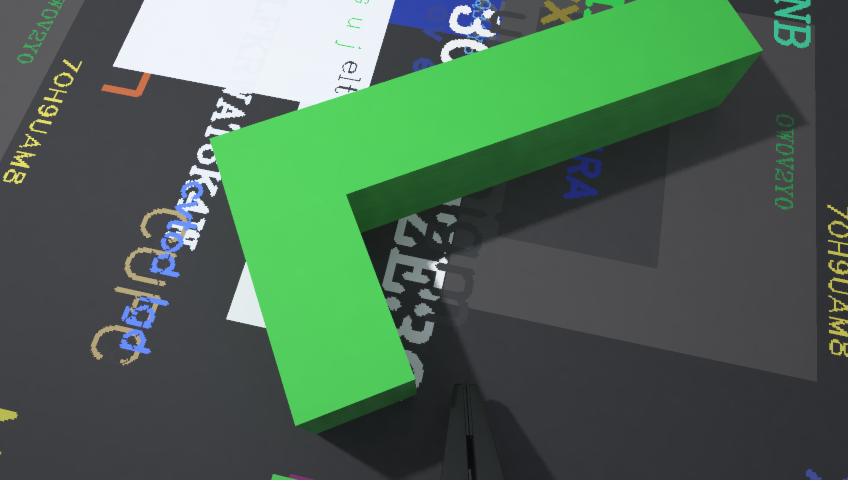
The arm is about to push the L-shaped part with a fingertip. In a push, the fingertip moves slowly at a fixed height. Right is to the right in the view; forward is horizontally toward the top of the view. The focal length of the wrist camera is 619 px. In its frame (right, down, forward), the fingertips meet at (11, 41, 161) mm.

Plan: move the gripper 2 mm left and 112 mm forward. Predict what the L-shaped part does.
It slides along with almost no turn.

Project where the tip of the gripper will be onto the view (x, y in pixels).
(450, 42)

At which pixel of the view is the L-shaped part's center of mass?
(453, 164)
